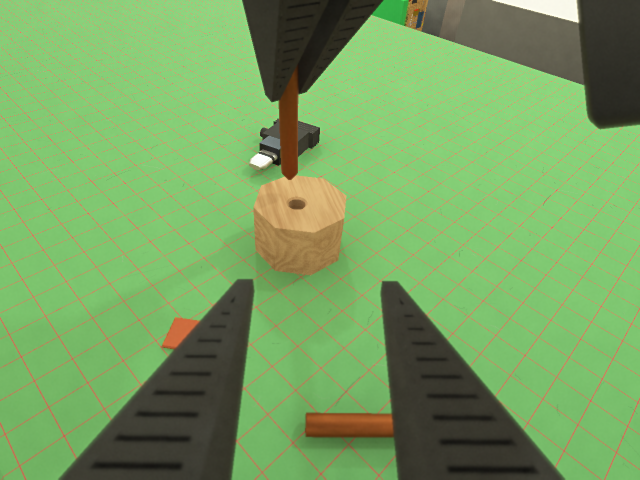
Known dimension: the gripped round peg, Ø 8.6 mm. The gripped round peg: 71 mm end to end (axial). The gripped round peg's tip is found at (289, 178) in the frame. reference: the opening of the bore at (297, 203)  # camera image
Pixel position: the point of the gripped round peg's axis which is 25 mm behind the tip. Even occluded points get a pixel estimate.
(289, 140)
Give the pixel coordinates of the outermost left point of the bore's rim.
(288, 202)
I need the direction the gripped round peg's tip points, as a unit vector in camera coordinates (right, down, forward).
[-0.04, 0.60, 0.80]
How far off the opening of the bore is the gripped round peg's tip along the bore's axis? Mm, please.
8.7 mm
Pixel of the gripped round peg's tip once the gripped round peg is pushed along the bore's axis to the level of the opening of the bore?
(289, 191)
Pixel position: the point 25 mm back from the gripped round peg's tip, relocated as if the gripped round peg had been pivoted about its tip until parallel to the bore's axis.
(290, 135)
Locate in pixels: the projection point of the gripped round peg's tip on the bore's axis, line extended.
(297, 189)
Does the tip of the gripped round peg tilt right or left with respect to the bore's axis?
right
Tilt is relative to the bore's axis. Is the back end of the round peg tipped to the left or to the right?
left
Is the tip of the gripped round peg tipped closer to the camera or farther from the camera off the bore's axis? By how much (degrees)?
10 degrees farther
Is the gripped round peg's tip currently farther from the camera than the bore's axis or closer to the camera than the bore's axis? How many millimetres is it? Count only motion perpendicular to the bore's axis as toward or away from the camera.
9.5 mm farther
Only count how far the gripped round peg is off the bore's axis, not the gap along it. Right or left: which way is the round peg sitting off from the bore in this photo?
left
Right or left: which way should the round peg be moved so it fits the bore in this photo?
right
